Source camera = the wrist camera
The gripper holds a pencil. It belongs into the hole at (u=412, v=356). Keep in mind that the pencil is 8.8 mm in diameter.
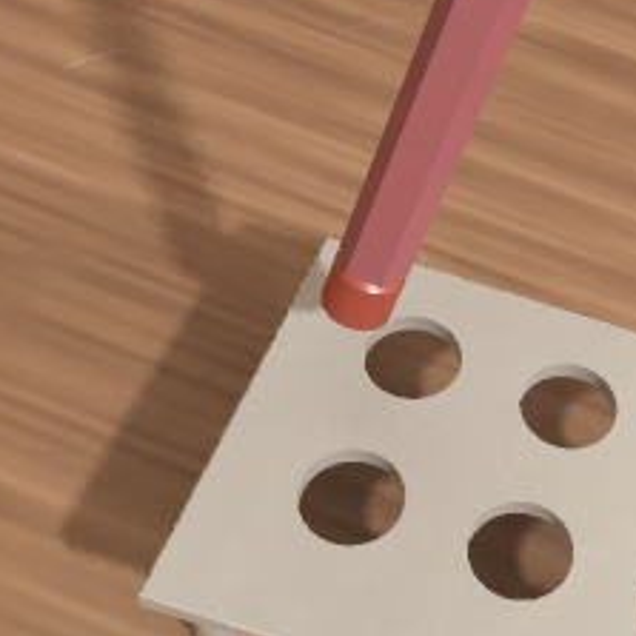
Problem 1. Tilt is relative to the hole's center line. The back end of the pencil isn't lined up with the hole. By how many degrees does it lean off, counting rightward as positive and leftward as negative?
+15°

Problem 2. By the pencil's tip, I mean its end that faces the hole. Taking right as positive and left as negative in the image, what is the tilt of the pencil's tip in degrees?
-15°

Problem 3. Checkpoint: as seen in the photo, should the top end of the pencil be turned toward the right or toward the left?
left

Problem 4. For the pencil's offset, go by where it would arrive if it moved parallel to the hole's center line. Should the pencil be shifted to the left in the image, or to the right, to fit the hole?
It should be shifted to the right.

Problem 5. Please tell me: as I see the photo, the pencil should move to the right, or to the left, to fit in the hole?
To the right

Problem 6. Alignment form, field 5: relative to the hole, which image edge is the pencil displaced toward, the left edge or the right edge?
Left edge

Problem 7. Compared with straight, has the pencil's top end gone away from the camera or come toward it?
Away

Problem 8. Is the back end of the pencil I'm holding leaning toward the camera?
No.
